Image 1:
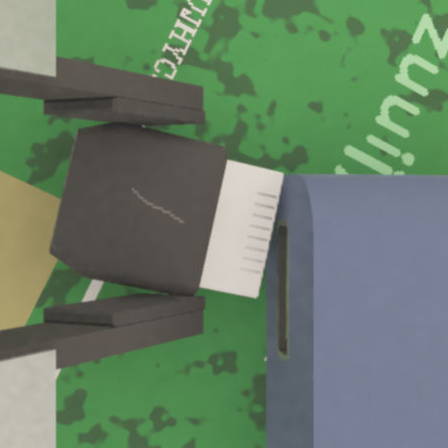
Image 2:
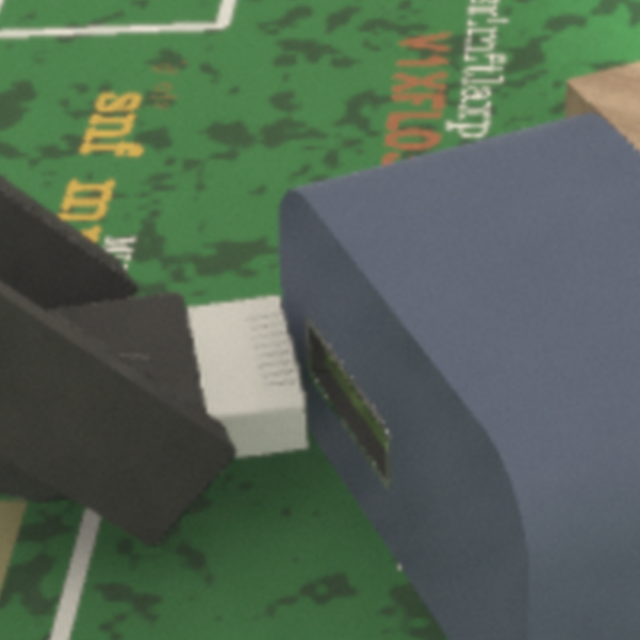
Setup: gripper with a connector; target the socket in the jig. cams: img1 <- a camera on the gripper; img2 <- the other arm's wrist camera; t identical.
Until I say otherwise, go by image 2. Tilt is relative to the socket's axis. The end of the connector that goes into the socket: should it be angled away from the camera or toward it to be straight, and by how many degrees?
Away from the camera, 10°
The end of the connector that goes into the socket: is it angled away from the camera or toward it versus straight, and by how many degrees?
Toward the camera, 10°
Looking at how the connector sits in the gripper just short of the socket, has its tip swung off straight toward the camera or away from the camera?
Its tip has swung 10° toward the camera.
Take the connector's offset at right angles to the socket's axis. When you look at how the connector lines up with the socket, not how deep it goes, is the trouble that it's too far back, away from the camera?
Yes
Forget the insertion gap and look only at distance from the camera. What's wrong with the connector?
Too far from the camera.
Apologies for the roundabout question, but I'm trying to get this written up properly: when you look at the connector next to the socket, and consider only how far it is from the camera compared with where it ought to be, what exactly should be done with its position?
Move it closer to the camera
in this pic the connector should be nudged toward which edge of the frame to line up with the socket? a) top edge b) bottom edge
b
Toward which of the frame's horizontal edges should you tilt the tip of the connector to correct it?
Toward the top edge
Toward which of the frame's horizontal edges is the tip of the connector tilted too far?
Toward the bottom edge
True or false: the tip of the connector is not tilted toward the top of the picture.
True
